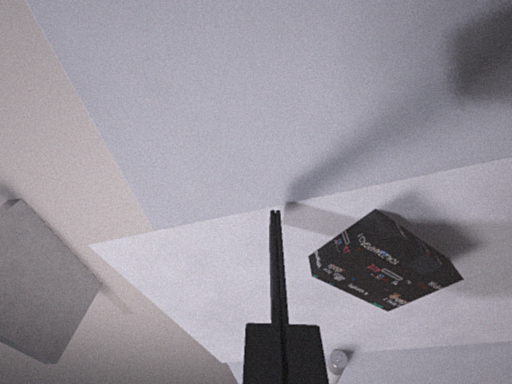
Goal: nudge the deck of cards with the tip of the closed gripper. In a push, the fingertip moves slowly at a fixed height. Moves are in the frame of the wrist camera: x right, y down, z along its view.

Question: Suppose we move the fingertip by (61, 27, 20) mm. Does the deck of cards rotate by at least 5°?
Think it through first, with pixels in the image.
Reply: The push goes from (274, 221) to (357, 256).
In the image, it goes mostly right.
The center of mass is at (382, 267).
The push's line passes through the center of mass.
Pushing right, through the center of mass, slides it with almost no turn.
Answer: No

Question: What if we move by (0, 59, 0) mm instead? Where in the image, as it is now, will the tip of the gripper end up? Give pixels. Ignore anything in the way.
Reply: (274, 316)

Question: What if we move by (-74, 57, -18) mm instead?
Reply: (142, 328)
